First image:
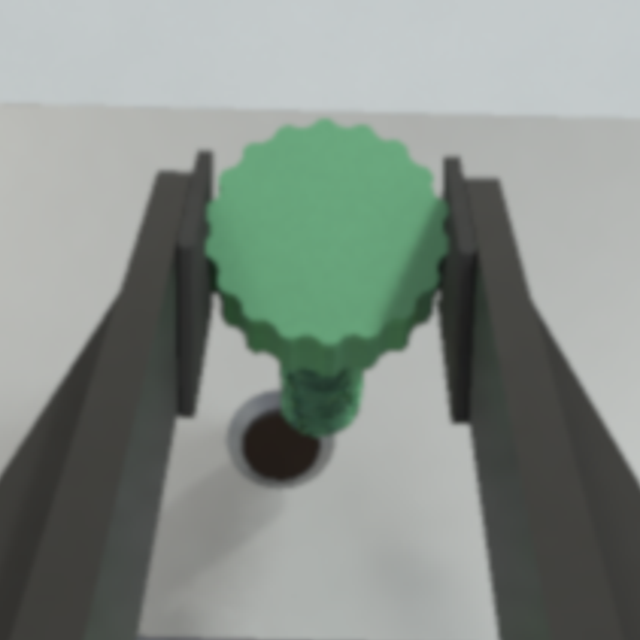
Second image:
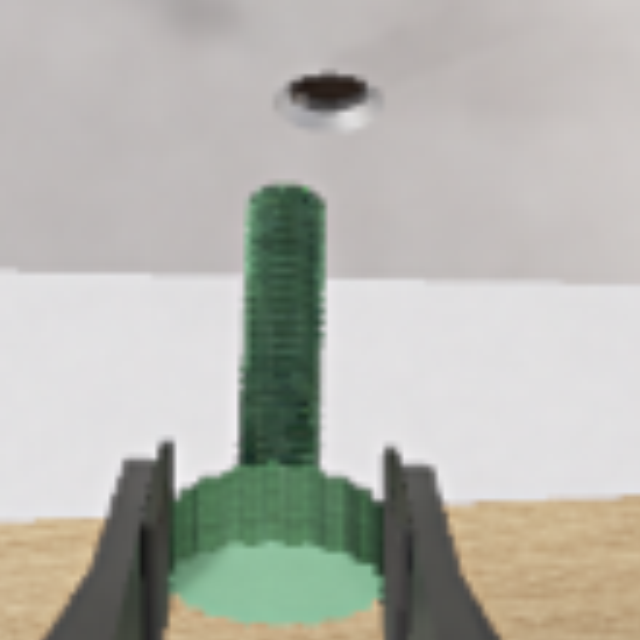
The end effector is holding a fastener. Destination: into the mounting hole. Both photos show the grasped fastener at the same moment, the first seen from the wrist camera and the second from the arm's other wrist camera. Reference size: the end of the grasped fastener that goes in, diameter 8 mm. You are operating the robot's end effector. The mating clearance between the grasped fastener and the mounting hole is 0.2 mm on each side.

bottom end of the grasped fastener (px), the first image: (321, 399)
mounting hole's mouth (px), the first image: (280, 438)
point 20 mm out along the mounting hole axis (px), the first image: (278, 347)
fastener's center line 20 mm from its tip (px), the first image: (323, 323)
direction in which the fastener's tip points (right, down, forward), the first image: [0.00, 0.43, 0.90]
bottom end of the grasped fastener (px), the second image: (286, 205)
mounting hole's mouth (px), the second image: (328, 103)
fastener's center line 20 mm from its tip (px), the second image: (281, 384)
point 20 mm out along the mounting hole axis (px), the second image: (326, 284)
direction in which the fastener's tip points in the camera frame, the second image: [0.03, -0.90, 0.44]
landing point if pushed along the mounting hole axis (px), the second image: (288, 95)
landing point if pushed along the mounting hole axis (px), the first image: (320, 452)
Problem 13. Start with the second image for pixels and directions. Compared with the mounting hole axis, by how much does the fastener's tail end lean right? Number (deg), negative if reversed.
0
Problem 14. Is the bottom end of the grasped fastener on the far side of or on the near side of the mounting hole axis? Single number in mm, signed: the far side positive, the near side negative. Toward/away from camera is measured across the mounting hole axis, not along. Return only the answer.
-1.5
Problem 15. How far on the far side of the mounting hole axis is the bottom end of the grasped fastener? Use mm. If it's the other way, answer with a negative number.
-1.5
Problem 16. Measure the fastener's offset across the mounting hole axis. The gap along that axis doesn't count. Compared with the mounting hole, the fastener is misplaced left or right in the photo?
Left
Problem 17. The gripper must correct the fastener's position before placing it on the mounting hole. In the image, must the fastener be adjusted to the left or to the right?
To the right
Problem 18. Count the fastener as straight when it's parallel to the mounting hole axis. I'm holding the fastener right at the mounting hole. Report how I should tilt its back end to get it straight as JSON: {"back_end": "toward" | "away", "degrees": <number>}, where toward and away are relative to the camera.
{"back_end": "away", "degrees": 7}
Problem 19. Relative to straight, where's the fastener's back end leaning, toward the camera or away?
It's leaning toward the camera.
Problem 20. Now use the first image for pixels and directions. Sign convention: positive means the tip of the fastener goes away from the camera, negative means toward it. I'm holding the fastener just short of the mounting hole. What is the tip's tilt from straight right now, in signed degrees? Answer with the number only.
7
